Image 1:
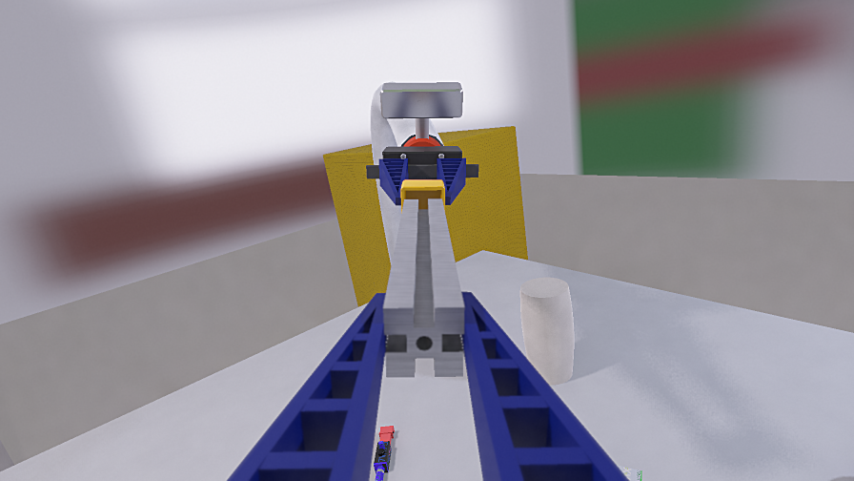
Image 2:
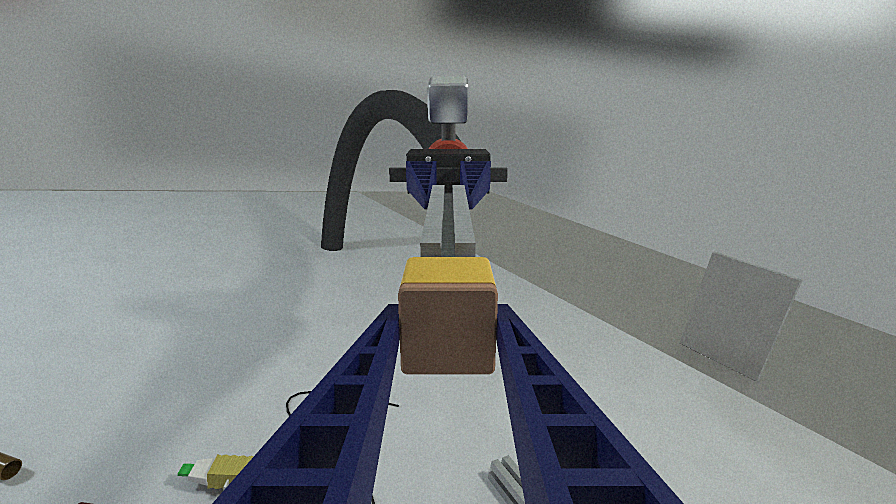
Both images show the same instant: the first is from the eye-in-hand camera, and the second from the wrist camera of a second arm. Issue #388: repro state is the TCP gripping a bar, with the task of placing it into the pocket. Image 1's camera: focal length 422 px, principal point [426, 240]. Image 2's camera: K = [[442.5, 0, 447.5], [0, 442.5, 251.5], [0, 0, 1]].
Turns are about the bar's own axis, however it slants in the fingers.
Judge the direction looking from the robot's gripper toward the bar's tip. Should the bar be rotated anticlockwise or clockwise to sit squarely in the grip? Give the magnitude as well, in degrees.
0°
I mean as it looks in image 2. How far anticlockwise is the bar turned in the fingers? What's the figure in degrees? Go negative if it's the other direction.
0
